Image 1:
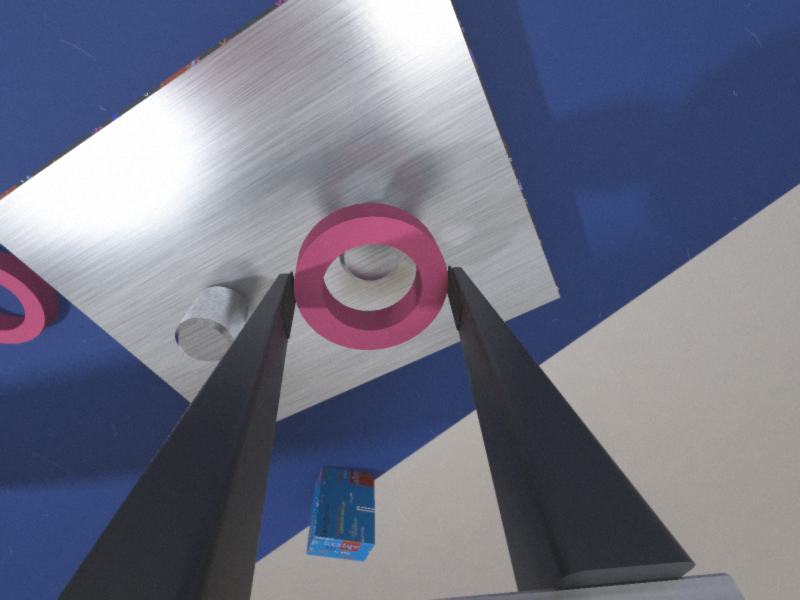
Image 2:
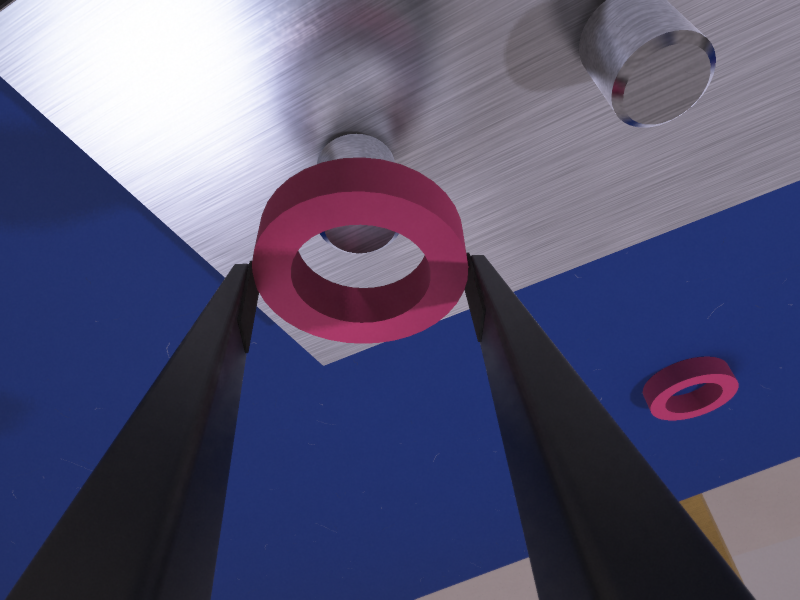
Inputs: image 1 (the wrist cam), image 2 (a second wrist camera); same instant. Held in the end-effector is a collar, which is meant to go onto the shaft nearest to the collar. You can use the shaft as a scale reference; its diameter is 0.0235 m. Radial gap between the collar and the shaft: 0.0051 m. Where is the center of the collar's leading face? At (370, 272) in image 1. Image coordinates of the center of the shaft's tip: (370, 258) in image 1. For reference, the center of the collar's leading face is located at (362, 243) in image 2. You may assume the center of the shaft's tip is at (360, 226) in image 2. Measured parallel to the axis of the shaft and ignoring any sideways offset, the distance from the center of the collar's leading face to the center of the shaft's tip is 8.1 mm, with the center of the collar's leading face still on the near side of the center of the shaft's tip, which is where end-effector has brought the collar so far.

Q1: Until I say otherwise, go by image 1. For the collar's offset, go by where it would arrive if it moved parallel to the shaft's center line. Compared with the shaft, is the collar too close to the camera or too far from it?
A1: Too far

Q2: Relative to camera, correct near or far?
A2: Near

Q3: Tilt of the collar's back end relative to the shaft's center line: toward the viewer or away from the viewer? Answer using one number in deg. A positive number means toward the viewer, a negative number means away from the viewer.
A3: 0

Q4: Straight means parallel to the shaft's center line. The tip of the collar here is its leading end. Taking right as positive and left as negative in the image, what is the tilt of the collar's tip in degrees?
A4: -4°

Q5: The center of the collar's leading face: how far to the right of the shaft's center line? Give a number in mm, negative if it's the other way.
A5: 0.0
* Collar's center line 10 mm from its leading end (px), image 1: (372, 286)
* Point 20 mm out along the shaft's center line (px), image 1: (370, 285)
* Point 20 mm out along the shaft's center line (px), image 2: (364, 280)
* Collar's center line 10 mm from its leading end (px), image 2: (361, 270)
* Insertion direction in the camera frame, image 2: [-0.10, -0.74, 0.67]
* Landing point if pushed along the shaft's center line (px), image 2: (360, 222)
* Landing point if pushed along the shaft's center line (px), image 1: (370, 261)

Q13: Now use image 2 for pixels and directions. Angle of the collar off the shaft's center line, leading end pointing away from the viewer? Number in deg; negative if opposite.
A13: 0
